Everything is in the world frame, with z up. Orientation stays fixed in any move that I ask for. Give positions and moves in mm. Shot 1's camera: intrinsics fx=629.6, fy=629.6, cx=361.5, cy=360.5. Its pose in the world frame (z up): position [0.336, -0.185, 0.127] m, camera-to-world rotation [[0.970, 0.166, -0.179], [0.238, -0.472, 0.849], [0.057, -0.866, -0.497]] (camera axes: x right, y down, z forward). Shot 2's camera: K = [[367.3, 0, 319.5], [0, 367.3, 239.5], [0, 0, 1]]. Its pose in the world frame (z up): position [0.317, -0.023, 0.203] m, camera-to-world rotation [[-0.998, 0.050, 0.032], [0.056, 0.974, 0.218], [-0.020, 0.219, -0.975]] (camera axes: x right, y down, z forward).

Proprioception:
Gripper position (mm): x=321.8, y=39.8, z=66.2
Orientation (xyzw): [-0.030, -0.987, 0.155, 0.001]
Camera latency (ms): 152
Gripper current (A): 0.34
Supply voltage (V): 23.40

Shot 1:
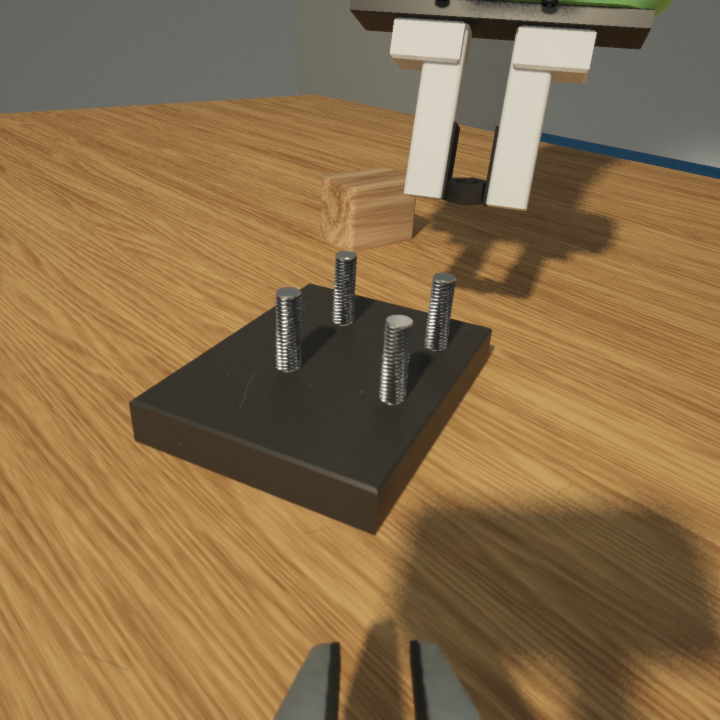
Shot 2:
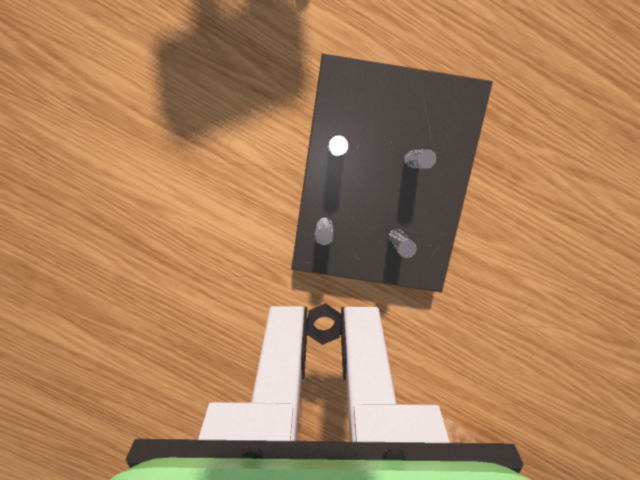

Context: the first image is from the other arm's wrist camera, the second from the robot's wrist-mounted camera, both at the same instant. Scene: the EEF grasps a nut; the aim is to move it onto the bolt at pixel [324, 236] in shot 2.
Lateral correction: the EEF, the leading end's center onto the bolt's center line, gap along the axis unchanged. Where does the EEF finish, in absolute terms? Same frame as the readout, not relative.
x=320.1, y=9.5, z=66.2
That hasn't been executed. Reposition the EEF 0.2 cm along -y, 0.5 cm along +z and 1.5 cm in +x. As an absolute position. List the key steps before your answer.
Now at x=321.8, y=39.8, z=66.2
Move by x=15.0, y=-2.0, z=5.0
x: 321.8 + 15.0 = 336.8
y: 39.8 - 2.0 = 37.8
z: 66.2 + 5.0 = 71.2
So: x=336.8, y=37.8, z=71.2
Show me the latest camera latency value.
152 ms
